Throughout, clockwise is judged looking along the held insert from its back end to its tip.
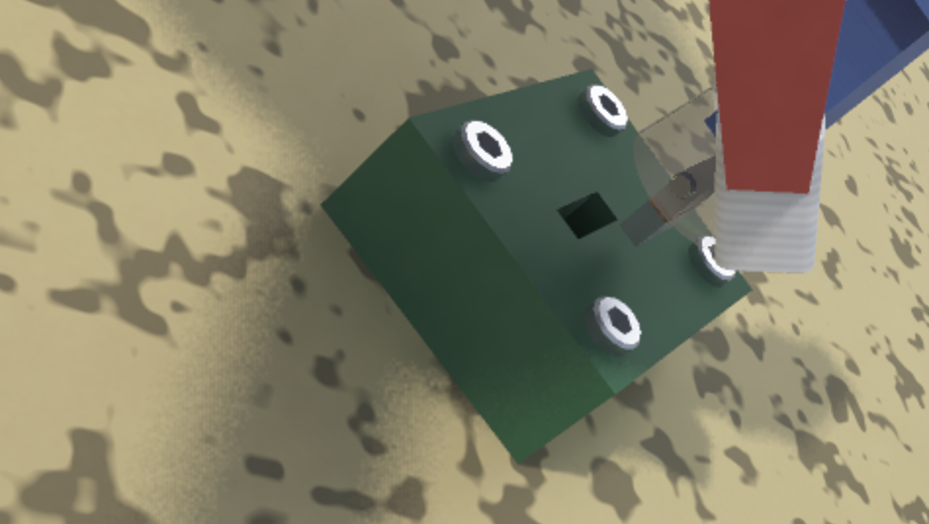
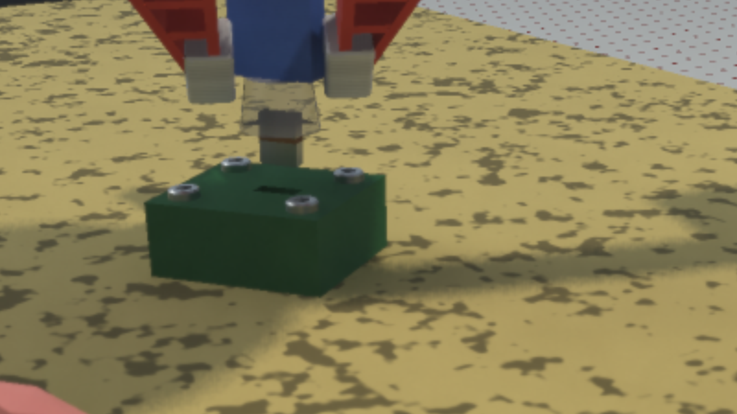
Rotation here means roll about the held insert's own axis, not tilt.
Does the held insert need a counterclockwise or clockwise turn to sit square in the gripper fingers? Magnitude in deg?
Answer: Counterclockwise, 29 degrees

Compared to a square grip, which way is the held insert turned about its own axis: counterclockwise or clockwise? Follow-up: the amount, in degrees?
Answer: Clockwise, 29 degrees

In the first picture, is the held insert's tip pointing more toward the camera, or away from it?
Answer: Away
